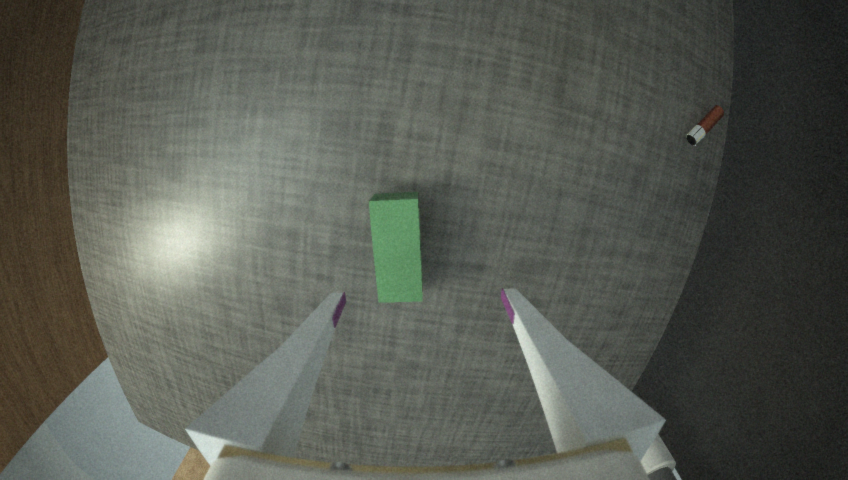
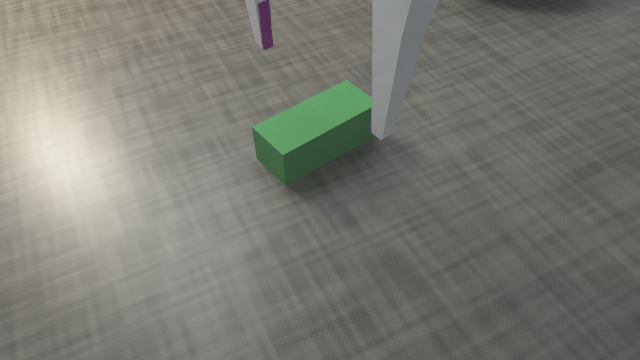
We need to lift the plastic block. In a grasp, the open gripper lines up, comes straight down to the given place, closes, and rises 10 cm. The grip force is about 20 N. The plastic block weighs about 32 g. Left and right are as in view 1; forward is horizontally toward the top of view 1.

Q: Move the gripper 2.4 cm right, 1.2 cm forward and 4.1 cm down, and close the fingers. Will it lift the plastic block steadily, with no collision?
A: No.

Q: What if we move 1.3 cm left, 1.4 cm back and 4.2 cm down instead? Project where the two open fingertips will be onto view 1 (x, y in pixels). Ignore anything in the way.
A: [342, 284] and [464, 281]

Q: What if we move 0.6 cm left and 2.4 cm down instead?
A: [344, 276] and [481, 273]

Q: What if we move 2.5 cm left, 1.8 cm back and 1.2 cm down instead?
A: [311, 312] and [448, 312]

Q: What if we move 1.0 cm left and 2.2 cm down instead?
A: [336, 277] and [474, 275]

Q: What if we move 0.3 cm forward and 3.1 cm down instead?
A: [356, 267] and [490, 263]

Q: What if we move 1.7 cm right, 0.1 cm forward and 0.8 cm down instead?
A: [381, 287] and [529, 282]

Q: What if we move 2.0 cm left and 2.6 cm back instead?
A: [314, 337] and [457, 337]
